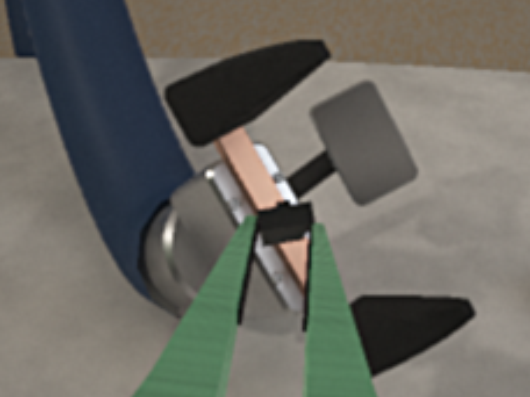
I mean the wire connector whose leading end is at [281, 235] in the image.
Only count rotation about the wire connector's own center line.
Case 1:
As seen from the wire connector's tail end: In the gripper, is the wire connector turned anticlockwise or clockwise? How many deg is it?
16° anticlockwise

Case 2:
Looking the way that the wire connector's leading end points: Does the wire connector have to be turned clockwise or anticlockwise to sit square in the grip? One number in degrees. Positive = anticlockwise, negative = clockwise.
-16

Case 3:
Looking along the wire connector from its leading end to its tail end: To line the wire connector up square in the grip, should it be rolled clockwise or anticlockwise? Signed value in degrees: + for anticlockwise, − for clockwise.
16
